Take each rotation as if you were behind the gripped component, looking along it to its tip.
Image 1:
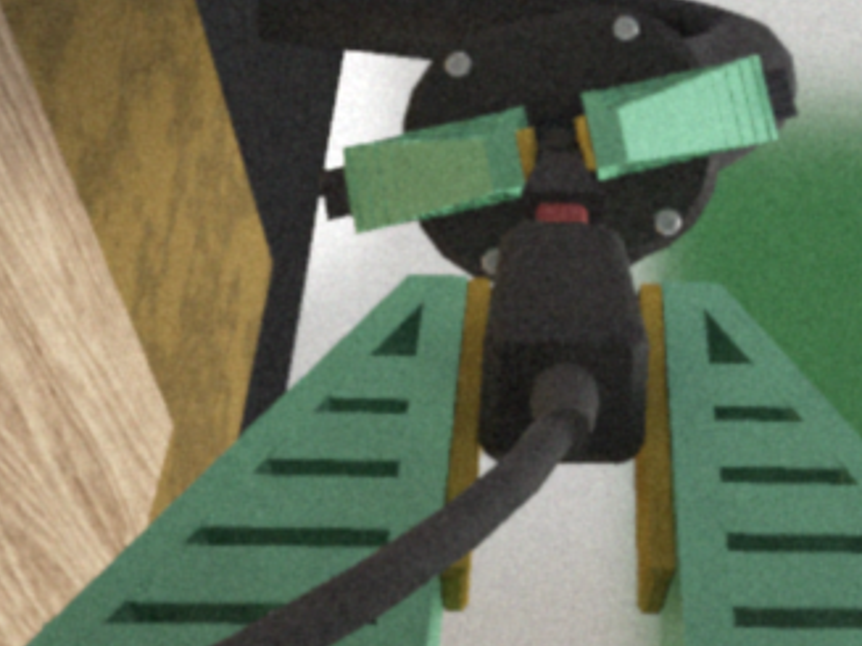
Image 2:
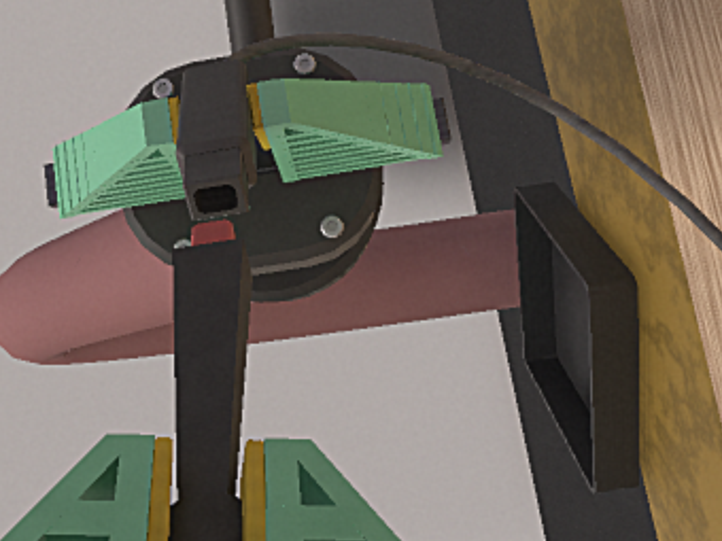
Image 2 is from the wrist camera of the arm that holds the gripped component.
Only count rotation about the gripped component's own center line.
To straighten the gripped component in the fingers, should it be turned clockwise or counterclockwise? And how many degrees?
clockwise, 14.7°
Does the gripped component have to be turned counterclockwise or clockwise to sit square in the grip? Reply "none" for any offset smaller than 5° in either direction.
clockwise
